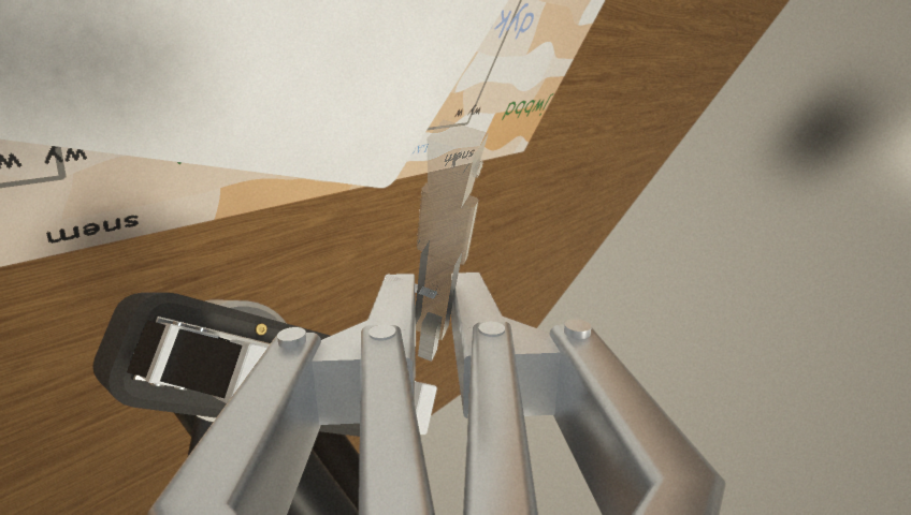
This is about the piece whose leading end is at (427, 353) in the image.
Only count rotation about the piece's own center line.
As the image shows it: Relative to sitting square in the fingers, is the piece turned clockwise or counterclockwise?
Clockwise

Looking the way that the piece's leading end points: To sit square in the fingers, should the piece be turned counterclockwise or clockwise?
Counterclockwise

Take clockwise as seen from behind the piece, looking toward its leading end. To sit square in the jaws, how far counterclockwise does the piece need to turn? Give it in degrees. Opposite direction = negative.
24
